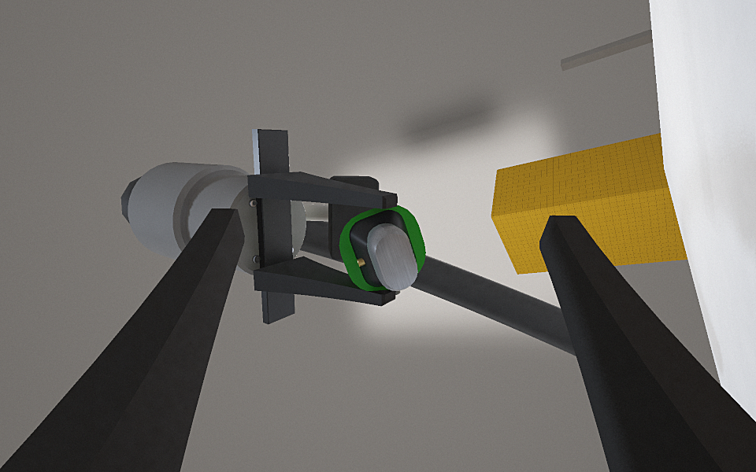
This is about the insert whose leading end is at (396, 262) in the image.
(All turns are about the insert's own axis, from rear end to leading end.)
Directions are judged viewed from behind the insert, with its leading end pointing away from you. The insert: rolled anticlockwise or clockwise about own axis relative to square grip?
clockwise
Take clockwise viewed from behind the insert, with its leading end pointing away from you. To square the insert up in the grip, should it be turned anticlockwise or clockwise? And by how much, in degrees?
19° anticlockwise
